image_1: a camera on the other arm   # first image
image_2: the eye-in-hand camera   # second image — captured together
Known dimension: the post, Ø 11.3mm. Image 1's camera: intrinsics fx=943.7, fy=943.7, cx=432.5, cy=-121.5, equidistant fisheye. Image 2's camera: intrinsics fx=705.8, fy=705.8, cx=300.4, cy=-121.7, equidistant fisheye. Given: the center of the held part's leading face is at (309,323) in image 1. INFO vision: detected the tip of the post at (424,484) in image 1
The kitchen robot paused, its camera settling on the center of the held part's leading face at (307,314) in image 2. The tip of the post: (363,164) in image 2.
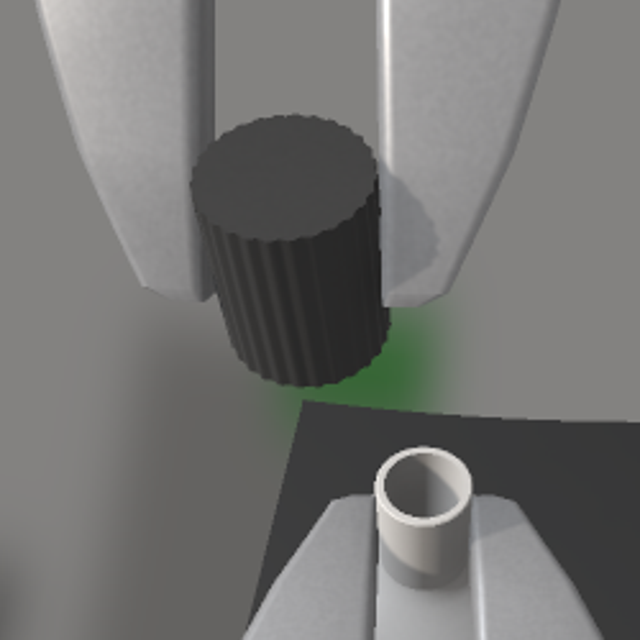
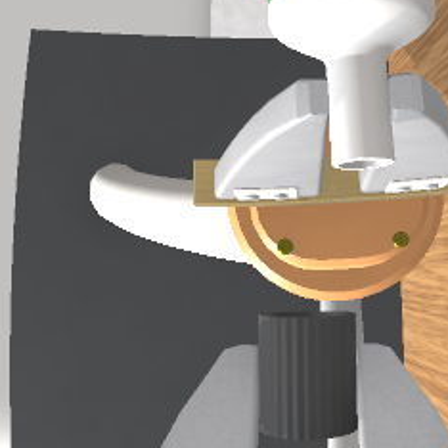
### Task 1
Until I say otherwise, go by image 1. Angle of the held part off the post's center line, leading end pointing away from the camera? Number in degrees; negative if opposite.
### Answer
2

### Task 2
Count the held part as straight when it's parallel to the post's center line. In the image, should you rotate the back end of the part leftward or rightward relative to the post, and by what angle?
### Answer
Rightward, 2°

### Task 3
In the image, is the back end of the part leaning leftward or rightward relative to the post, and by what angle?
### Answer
Leftward, 2°

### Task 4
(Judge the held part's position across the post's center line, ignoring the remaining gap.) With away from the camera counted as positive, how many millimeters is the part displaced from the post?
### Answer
4 mm

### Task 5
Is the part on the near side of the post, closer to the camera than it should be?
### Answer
No
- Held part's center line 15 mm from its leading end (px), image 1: (290,219)
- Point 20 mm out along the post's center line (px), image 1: (424,388)
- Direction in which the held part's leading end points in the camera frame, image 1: [0.02, 0.90, 0.43]
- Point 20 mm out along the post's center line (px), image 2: (371,273)
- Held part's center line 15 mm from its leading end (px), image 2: (308,398)
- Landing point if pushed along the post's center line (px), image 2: (300,164)
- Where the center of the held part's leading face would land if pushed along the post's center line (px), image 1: (327,460)

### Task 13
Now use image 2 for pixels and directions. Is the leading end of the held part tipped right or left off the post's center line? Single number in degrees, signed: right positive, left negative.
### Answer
2
